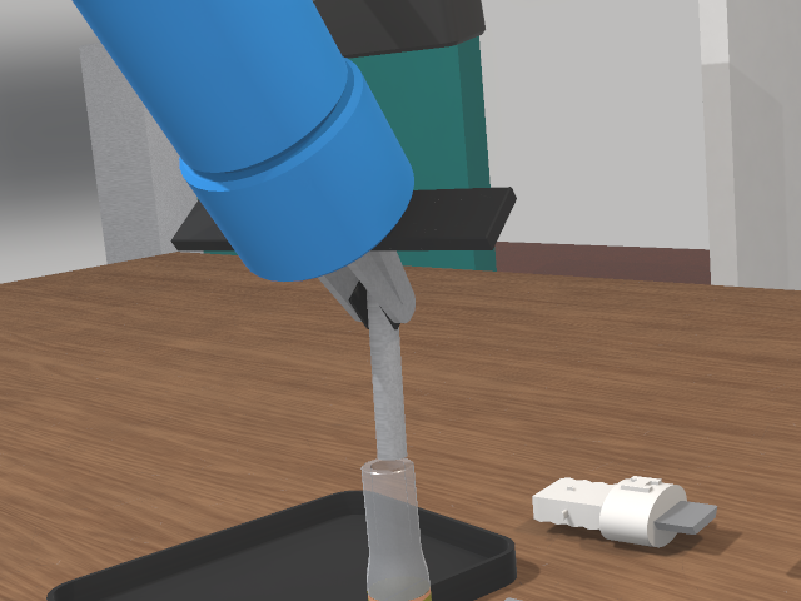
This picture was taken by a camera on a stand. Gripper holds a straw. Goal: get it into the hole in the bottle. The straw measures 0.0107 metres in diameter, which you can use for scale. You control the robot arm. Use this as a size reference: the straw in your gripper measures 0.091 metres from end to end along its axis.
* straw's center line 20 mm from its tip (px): [388, 401]
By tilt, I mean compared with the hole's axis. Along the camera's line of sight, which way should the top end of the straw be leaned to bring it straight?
Toward the camera
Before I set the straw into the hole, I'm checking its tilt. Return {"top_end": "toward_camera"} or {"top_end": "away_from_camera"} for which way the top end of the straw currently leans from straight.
{"top_end": "away_from_camera"}
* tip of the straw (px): [392, 456]
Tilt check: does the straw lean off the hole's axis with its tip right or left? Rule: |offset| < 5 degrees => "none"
none
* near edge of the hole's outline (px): [387, 470]
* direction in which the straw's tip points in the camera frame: [0.06, 0.99, 0.10]
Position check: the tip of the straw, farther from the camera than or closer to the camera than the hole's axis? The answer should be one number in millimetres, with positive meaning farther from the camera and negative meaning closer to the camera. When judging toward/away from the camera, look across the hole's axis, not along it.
-5.7
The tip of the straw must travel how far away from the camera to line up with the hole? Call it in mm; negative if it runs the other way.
5.7
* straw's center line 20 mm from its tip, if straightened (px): [387, 402]
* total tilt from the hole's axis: 4 degrees
